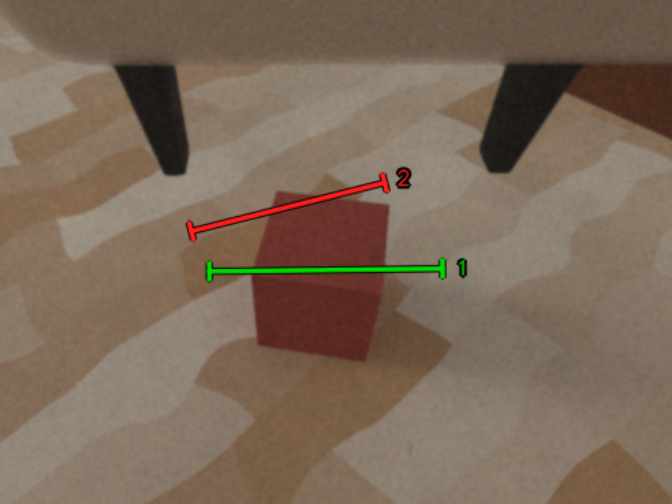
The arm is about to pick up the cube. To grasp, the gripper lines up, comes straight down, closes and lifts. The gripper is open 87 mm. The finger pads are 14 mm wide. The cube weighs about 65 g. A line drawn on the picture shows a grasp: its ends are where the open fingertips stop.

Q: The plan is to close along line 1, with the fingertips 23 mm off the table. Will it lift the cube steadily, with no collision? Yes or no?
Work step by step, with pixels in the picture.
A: Open fingertips: (209, 271) and (442, 268)
Way in: clear.
The fingers overlap it by 19 mm from their tips.
Width at the pads: 44 mm
Once gripped, the pads press on it about 10° from head-on.
Weight: about 65 g
Center of mass: (321, 277), 2 mm horizontally from the middle of where it's gripped
The pads can hold that.
Answer: Yes
